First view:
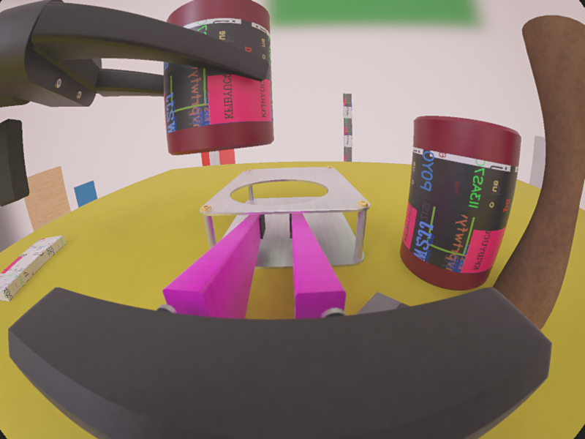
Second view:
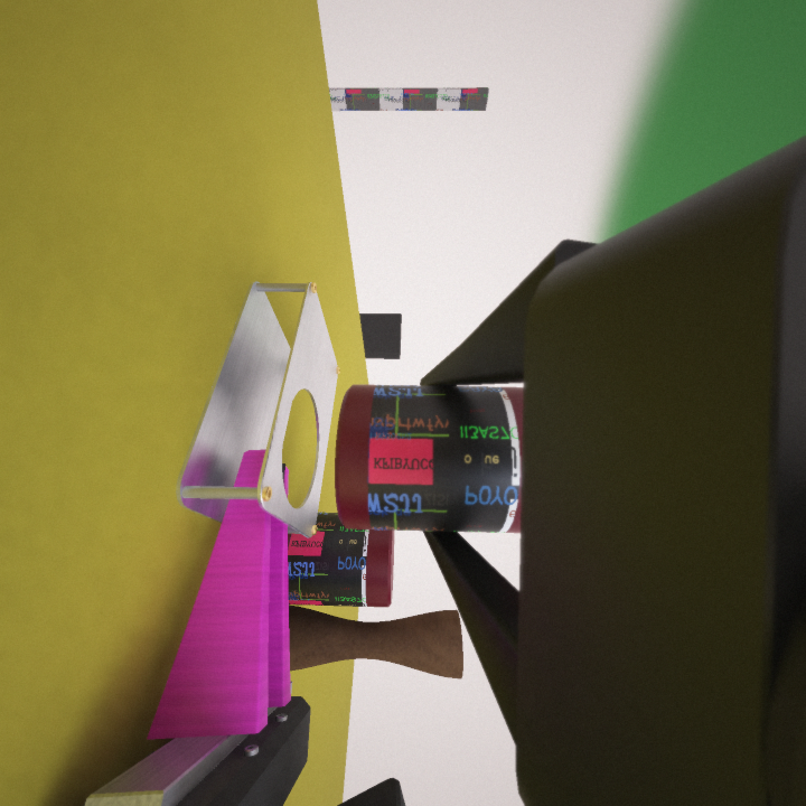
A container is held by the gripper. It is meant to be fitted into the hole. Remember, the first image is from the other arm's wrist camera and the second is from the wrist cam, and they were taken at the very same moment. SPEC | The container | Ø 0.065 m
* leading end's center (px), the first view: [221, 147]
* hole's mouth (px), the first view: [279, 189]
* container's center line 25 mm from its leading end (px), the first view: [218, 107]
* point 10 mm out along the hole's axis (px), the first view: [278, 175]
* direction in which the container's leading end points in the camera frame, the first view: [0.04, 0.93, 0.36]
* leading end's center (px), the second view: [348, 454]
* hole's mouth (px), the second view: [303, 447]
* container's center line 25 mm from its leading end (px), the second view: [402, 455]
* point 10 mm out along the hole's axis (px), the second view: [321, 447]
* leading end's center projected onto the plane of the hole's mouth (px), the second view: [280, 452]
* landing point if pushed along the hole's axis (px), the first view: [226, 198]
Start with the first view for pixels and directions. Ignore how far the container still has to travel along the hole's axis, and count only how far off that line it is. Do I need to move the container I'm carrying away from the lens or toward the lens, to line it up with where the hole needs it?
I need to move it away from the lens.
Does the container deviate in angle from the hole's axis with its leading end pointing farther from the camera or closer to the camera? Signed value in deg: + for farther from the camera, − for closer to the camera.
0
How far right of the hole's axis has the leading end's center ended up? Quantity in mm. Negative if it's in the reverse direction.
-35
